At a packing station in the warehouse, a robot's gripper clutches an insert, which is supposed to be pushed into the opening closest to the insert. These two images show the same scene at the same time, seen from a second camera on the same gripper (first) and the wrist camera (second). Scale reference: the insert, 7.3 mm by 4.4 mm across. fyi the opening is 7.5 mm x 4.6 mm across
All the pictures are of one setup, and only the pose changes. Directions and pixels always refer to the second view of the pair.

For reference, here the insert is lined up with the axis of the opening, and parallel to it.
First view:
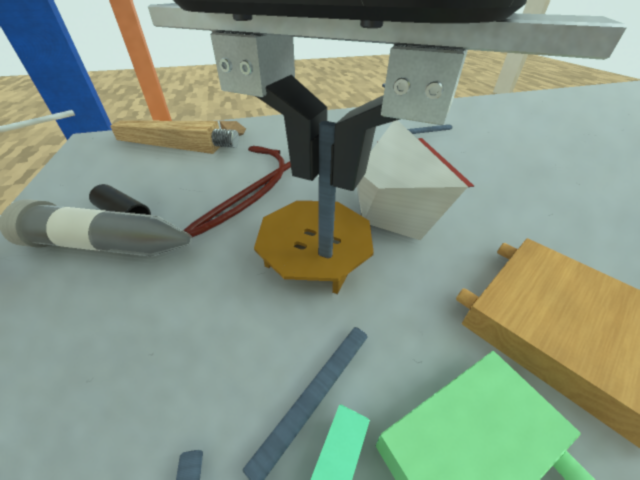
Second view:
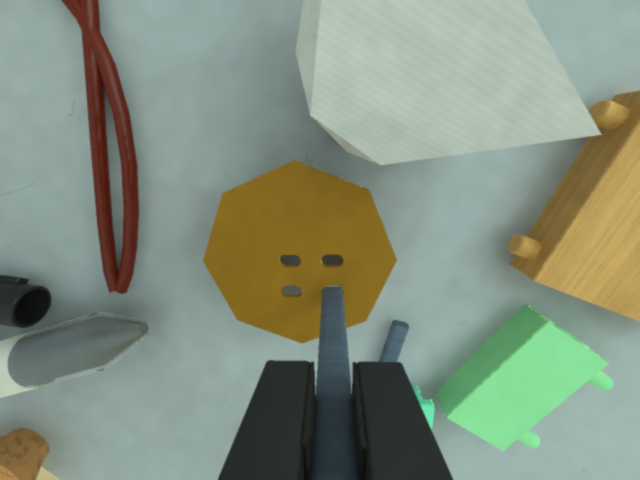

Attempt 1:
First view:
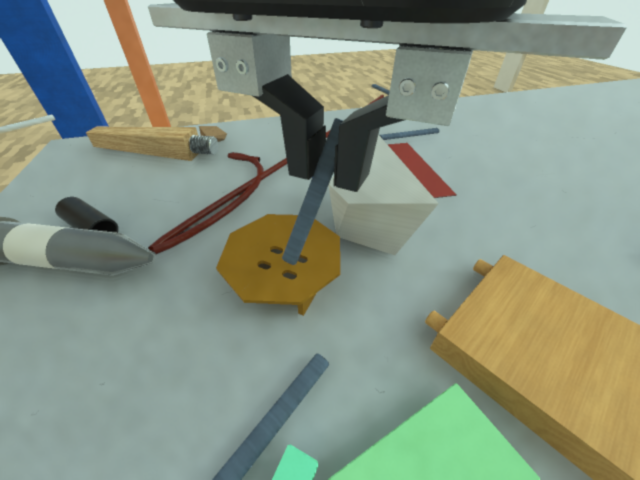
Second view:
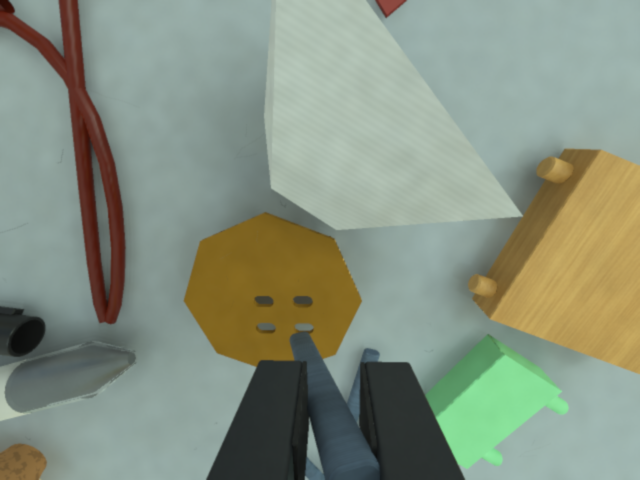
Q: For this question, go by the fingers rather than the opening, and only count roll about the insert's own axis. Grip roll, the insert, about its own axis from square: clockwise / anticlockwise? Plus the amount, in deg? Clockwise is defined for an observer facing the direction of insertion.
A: anticlockwise, 8.2 deg

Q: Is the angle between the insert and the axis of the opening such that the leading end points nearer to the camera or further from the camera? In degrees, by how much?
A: further, 23.8 deg
